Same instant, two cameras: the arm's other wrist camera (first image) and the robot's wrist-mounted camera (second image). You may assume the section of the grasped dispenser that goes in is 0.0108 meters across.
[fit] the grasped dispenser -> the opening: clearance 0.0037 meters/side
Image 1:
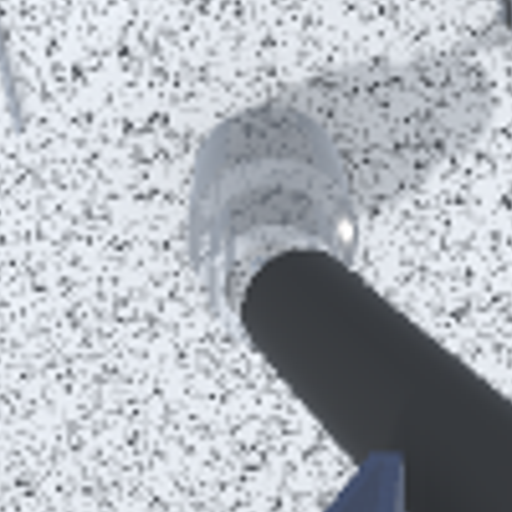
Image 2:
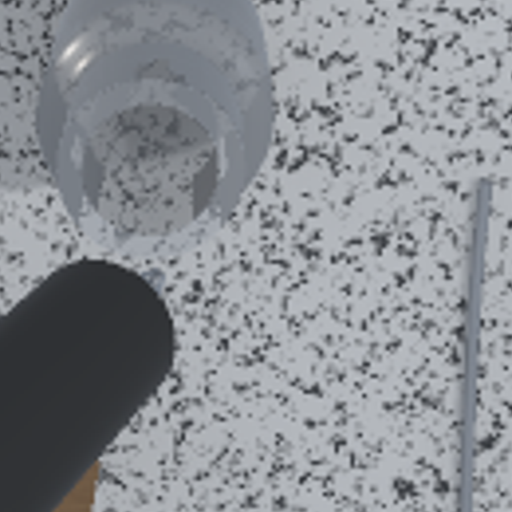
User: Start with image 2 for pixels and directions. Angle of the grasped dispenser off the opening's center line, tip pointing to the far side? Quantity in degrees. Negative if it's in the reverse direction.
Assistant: -1
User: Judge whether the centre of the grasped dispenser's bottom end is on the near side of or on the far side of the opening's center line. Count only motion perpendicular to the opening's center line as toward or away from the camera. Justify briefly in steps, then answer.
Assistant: Image 2: tip at (157, 276), opening at (149, 171)
Image 1: tip at (257, 262), opening at (275, 289)
Let g be the gap along the axis, d the offset away from image 2's camera, and s the offset to the right in image 2
s ≈ 1.8 mm
In image 2 it looks 13.4 mm out along the axis: 0.31 g + 0.95 d - 0.01 s = 13.4
In image 1 it looks -4.7 mm out along the axis: 0.42 g - 0.9 d + 0.08 s = -4.7
Solving: g = 11.0 mm, d = 10.5 mm
Answer: Far side
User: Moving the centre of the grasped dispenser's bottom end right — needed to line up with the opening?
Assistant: No
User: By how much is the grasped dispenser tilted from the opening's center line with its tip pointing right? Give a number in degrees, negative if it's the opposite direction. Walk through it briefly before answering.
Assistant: Tip at (157, 276)
30 mm back along its center line: (69, 365)
If it were straight, that would be at (152, 374)
The difference has a component of 83.6 px left
At about 8.78 px/mm, that's 83.6 / 8.78 = 9.5 mm
Its back end leans asin(9.5 / 30) = 18° that way, so its tip points right
Answer: 18
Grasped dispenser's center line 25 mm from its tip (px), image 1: (311, 317)
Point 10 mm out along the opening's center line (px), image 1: (276, 313)
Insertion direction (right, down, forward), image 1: [-0.18, -0.25, 0.95]
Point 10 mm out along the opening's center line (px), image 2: (148, 196)
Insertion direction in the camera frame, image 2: [0.15, -0.44, 0.88]
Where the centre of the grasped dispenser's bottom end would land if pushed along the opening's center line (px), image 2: (159, 246)
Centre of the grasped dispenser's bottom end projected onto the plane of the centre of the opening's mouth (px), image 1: (256, 237)
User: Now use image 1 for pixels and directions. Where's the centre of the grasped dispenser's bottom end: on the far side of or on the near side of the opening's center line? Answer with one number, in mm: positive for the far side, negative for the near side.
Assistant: -10.3
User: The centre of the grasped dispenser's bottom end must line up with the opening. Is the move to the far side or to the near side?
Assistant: Far side
